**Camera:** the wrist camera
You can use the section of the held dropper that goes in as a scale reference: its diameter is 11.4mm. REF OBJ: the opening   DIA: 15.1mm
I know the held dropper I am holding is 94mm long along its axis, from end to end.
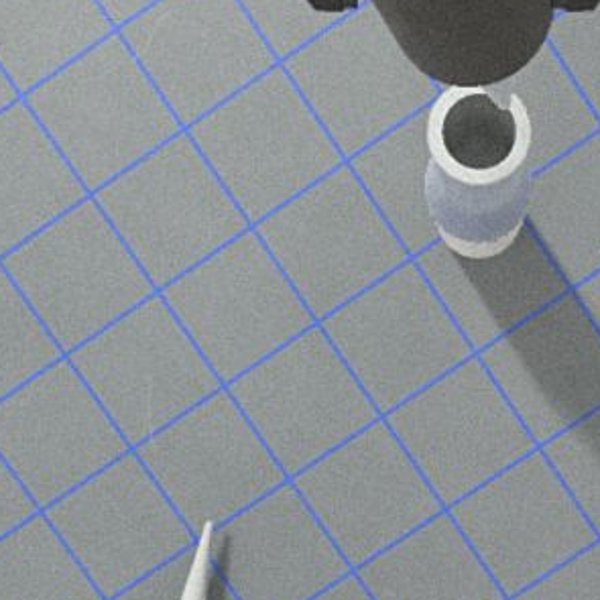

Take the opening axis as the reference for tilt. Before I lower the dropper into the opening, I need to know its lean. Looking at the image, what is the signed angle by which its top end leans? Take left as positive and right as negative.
7°
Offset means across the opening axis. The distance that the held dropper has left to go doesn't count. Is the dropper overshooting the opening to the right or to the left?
right
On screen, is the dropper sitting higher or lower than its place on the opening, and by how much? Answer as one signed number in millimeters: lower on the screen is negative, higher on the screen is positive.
-1.4 mm
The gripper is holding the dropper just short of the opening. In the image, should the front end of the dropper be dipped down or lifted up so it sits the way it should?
up
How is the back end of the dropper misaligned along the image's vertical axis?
Tilted up
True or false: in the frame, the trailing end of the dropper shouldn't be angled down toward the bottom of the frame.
False
